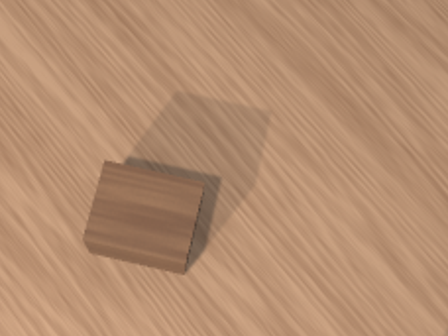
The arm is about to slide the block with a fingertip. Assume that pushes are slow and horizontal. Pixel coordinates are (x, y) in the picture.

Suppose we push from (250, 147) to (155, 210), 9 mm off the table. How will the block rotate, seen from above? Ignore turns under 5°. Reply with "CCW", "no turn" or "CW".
CW
